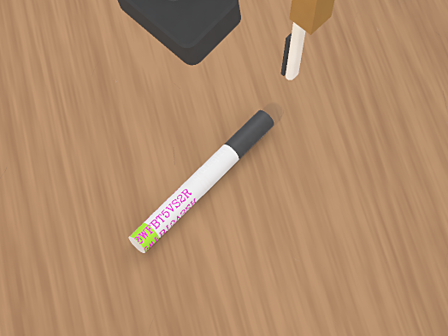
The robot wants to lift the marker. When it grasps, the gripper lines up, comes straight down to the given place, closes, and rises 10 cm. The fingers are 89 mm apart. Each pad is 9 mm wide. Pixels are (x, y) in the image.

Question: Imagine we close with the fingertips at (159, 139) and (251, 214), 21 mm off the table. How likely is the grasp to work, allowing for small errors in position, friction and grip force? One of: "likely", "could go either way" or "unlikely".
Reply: unlikely
